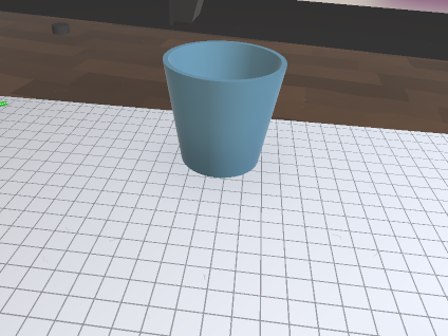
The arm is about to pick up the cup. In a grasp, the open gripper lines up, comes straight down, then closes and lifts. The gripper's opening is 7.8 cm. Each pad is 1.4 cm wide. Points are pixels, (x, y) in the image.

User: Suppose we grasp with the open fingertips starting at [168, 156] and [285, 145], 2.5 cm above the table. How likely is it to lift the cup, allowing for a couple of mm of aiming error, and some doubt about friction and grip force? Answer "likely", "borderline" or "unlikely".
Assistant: unlikely
